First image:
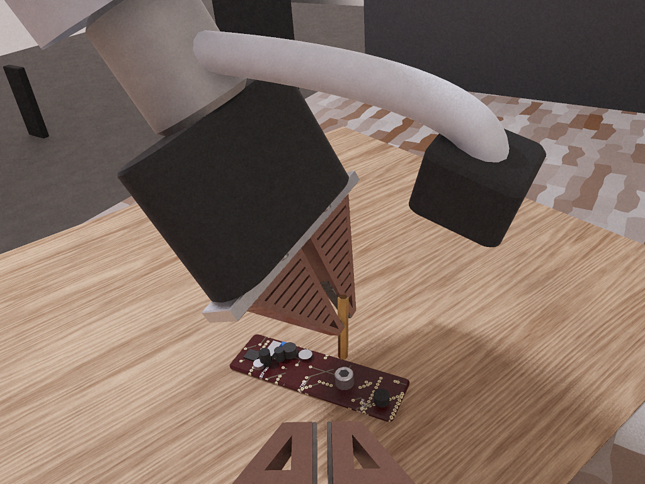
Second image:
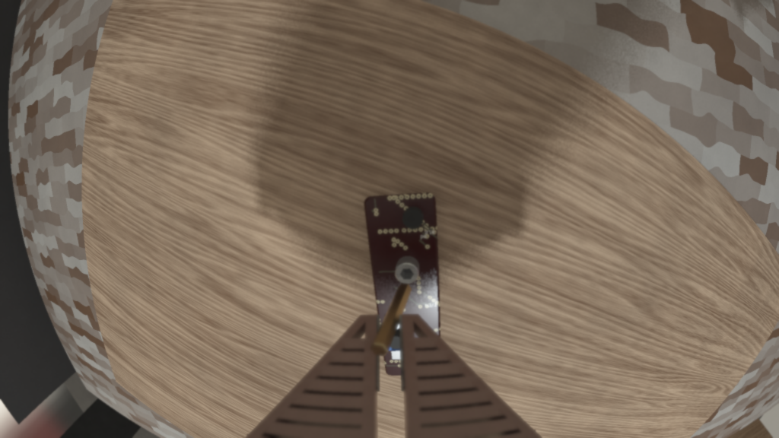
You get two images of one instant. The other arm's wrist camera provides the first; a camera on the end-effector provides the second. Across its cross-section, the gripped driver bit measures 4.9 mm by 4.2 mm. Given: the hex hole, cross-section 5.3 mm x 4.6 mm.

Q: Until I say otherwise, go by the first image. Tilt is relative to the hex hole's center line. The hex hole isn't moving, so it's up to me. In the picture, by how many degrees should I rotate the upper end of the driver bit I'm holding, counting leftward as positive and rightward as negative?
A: 3°

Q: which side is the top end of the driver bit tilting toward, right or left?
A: right

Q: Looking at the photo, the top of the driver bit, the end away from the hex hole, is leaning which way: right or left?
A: right

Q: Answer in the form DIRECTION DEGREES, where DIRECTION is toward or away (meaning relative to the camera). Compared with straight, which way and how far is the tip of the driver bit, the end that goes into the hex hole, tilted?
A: toward 7
